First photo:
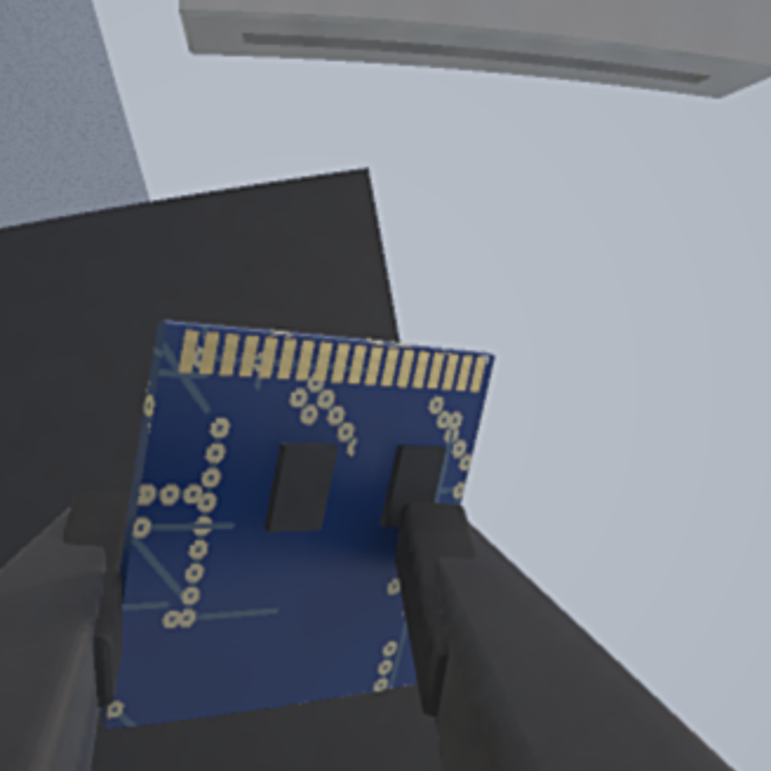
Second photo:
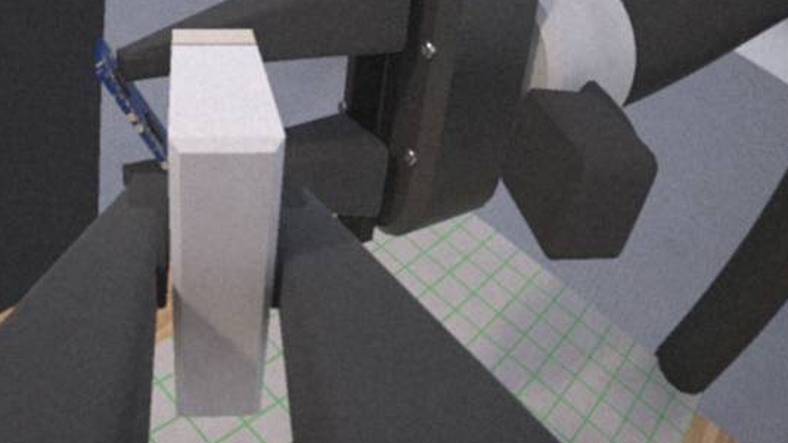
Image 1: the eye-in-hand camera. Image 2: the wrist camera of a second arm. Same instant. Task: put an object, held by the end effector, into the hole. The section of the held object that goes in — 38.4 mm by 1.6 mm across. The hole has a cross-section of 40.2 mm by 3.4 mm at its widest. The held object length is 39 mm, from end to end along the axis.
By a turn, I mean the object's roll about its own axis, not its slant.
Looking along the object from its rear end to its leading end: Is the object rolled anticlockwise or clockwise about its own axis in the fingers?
Clockwise
